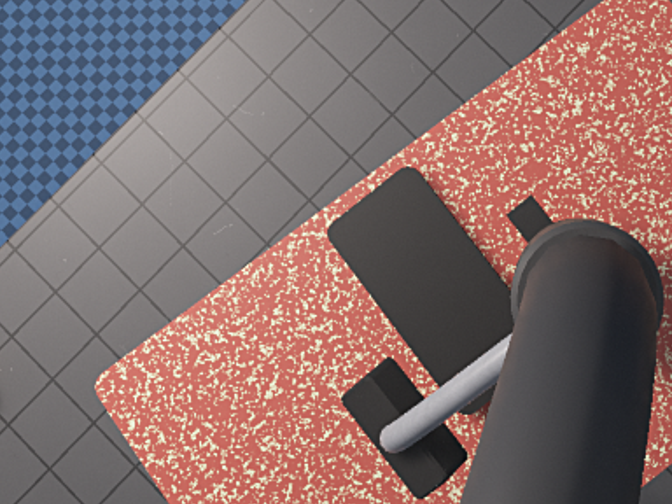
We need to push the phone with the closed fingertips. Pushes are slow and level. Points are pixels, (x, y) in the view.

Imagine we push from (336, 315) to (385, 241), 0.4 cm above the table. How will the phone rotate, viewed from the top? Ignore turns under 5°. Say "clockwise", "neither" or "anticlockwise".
clockwise
